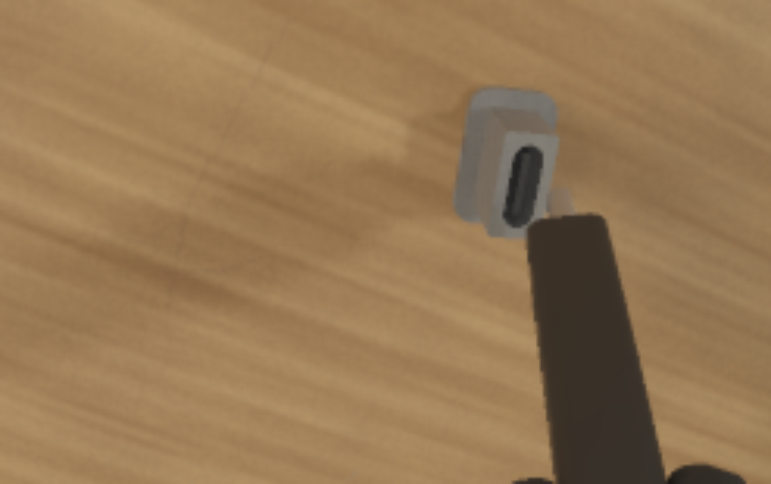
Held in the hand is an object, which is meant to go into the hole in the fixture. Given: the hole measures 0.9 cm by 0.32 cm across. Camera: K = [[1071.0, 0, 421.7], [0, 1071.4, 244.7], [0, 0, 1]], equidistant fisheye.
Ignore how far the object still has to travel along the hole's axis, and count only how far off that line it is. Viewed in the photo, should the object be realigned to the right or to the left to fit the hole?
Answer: Left

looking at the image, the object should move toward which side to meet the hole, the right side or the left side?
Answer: the left side

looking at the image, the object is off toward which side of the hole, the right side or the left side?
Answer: the right side

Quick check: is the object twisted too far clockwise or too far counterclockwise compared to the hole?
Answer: counterclockwise

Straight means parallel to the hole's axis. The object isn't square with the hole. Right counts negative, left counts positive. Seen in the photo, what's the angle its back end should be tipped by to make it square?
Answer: -8.6°

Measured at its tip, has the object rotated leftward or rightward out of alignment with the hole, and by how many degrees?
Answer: Rightward, 8.6°

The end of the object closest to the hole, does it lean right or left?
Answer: It leans right.

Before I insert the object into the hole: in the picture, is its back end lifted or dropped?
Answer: Dropped

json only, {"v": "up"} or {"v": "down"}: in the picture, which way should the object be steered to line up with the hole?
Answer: {"v": "up"}

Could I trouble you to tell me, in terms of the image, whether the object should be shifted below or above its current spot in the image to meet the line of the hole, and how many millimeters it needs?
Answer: Above, 1.2 mm
